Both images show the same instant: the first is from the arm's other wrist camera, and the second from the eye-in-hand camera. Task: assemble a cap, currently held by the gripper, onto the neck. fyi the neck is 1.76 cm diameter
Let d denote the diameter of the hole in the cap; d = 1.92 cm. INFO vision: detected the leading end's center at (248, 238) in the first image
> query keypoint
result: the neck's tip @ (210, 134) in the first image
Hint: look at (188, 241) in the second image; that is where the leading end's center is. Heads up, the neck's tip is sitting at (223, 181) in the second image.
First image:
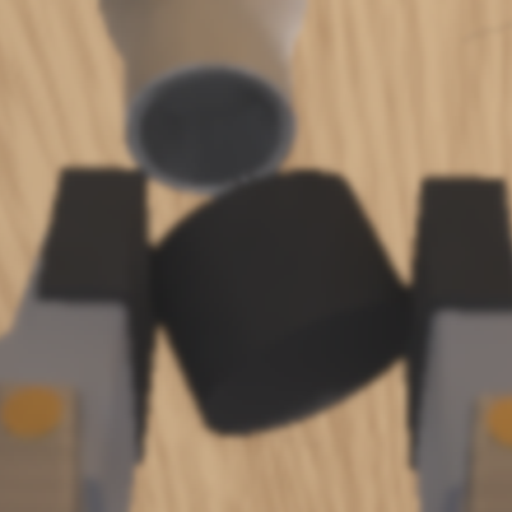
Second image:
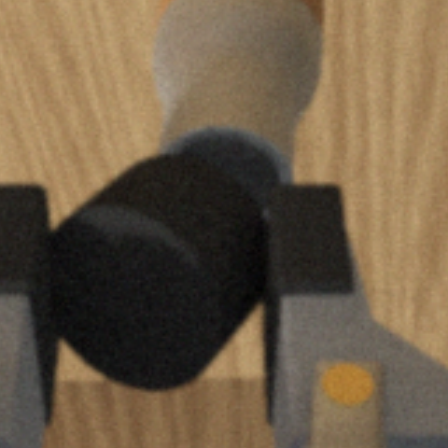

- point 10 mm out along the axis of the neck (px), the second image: (217, 237)
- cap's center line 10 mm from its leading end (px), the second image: (149, 280)
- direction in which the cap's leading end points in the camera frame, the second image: [0.43, -0.40, 0.81]
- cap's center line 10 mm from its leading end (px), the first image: (291, 325)
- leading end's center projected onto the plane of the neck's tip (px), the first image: (241, 148)
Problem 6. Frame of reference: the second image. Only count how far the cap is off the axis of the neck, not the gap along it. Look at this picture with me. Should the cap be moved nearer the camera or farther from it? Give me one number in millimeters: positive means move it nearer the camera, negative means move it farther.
-2 mm
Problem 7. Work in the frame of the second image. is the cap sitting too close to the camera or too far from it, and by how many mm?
too close to the camera, 2 mm
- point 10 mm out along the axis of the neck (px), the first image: (214, 202)
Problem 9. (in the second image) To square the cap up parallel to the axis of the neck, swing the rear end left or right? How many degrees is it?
21.6° right
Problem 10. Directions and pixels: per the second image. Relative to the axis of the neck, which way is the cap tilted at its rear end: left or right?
left
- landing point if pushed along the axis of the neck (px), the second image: (198, 167)
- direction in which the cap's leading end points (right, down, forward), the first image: [-0.42, -0.79, 0.45]
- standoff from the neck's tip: 13 mm
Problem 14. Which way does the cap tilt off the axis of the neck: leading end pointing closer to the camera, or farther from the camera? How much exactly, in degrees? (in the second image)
14.2° farther
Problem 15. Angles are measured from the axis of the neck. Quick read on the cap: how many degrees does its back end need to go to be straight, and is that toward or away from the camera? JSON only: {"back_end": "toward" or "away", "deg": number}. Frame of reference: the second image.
{"back_end": "away", "deg": 14.2}
